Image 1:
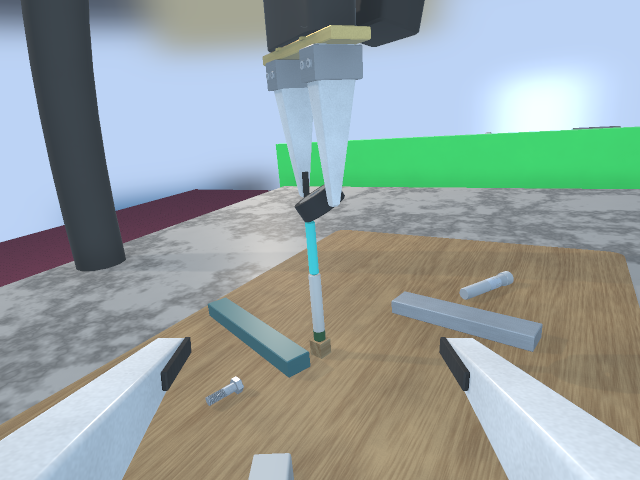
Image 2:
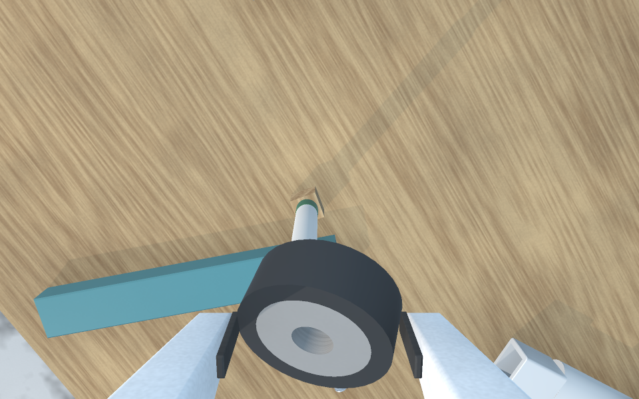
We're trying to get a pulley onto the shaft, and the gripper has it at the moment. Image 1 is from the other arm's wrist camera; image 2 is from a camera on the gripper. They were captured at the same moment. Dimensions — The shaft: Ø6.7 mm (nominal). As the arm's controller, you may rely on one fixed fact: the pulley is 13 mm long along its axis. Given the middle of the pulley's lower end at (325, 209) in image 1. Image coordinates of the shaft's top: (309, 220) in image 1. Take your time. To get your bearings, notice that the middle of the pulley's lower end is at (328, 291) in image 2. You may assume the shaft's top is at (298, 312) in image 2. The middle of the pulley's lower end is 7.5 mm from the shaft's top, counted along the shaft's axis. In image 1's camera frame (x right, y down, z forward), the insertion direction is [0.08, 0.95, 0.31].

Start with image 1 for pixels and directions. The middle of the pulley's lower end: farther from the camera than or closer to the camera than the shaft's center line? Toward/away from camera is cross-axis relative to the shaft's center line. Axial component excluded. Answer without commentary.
Closer
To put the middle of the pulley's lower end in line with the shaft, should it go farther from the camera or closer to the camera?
Farther
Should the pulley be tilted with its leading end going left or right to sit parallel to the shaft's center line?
Left
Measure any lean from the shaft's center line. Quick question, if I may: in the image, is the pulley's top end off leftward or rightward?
It is off 29° leftward.
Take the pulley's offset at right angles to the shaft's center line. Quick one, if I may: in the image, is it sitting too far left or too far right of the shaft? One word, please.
right
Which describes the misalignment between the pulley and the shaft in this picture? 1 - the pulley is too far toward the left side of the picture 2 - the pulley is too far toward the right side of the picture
2
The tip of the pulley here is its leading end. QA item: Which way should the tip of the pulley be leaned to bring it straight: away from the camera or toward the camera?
The tip should be leaned 4° away from the camera.
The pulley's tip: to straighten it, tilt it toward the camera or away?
Away, by 4°.
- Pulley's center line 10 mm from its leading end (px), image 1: (316, 196)
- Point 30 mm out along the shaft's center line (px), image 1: (305, 175)
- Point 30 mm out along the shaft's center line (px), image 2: (291, 391)
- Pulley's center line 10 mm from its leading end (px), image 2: (316, 329)
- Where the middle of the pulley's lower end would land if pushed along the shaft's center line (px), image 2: (328, 277)
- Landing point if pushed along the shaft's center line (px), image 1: (326, 220)
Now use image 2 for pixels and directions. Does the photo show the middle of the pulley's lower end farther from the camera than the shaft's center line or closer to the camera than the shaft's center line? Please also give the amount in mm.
8.8 mm closer
